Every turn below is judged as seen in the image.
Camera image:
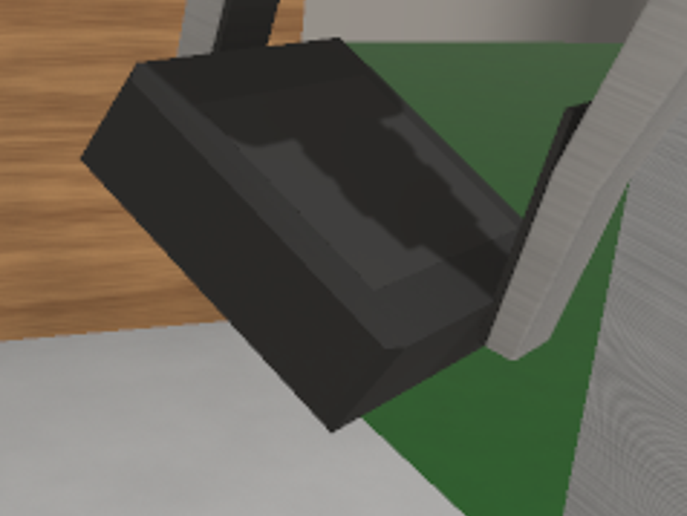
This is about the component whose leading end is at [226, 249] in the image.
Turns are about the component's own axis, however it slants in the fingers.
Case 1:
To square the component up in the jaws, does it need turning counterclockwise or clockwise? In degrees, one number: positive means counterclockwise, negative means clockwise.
+20

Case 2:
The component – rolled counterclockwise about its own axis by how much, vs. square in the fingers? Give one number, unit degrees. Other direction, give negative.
-20

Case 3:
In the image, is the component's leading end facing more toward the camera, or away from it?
toward
